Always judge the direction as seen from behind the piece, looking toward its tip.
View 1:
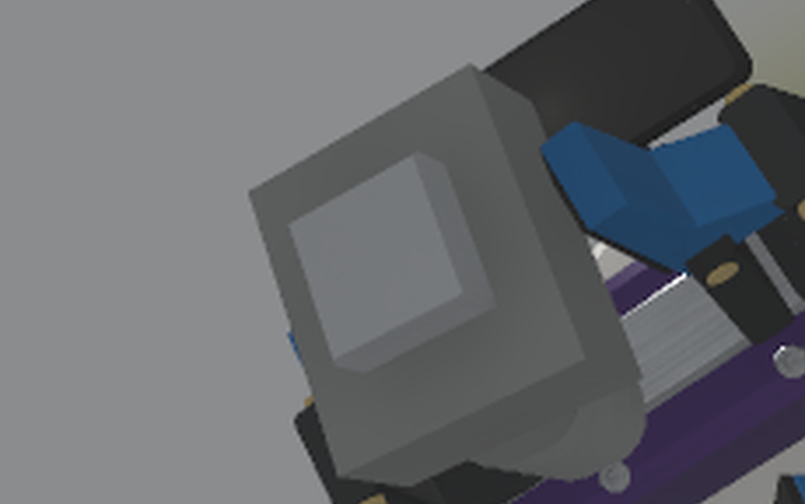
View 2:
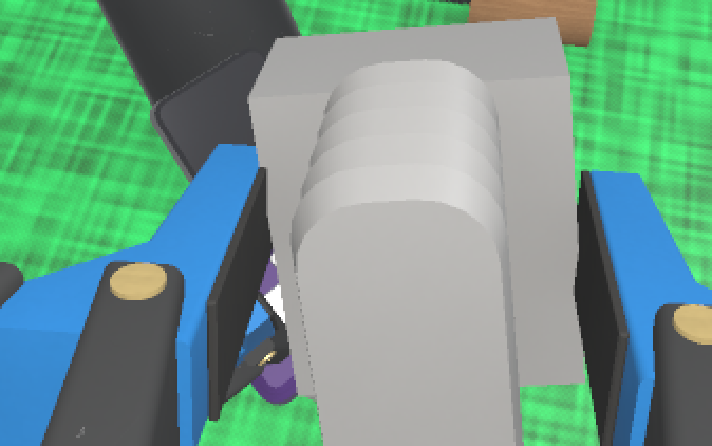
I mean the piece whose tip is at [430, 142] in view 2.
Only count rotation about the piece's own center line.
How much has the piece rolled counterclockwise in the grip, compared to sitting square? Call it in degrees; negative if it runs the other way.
+8.8
